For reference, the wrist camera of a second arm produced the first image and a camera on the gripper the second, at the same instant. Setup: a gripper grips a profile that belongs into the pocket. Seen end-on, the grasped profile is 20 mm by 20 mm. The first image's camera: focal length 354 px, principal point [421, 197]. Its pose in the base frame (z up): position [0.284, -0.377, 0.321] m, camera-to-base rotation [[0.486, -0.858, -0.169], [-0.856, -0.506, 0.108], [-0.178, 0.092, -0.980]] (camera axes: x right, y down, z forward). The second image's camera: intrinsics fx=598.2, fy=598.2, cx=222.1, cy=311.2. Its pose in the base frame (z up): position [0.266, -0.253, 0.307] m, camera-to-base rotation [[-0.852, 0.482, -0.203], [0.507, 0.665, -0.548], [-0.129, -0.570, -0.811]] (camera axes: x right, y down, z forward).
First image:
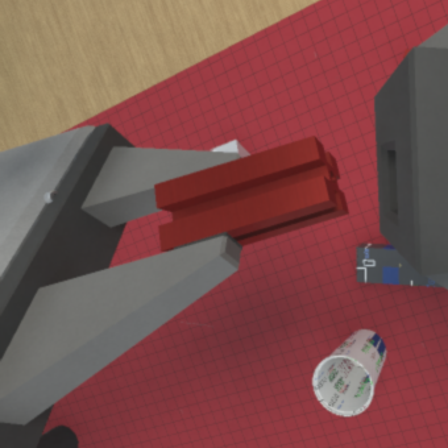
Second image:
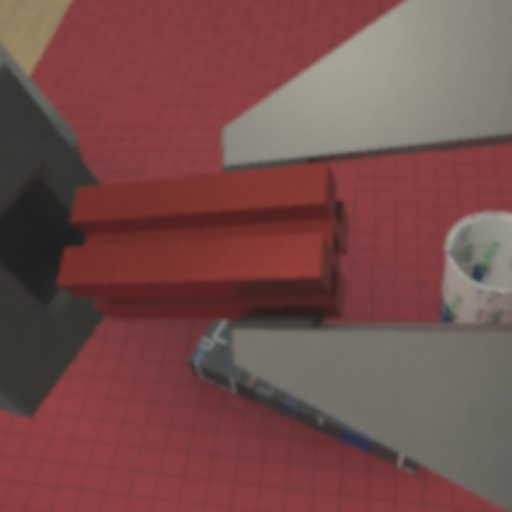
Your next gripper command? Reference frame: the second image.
Swing the profile's back end 21 deg toward the viewer, pivoting on its tip. Turn it 22 deg clockwise, as seen from its back end. Move the profile 3.9 mm toward the top of the picture and 0.7 mm toward the viewer. Then slide it straight in.

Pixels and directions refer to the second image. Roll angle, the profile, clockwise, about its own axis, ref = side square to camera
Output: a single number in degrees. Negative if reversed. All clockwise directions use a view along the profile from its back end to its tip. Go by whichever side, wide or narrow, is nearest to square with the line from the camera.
25

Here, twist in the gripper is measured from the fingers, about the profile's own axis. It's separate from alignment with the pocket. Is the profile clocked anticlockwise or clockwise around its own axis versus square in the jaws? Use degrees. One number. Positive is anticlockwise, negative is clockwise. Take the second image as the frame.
-26

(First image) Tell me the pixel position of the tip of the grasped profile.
[333, 177]

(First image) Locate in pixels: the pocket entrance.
[388, 181]

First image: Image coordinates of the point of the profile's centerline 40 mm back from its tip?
[209, 214]

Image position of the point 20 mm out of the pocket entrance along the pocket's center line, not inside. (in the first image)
[322, 184]

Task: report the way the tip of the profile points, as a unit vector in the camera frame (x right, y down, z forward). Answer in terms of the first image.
[0.96, -0.29, 0.00]

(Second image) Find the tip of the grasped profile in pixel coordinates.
[96, 256]

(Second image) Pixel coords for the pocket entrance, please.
[47, 241]

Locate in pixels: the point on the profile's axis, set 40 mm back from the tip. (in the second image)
[288, 247]

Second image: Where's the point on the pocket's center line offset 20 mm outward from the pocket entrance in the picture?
[101, 236]

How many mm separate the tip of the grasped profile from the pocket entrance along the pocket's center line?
16.7 mm

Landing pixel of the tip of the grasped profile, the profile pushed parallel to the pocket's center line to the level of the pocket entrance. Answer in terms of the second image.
[52, 259]

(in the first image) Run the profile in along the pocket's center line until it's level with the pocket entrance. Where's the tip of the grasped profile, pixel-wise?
[386, 175]
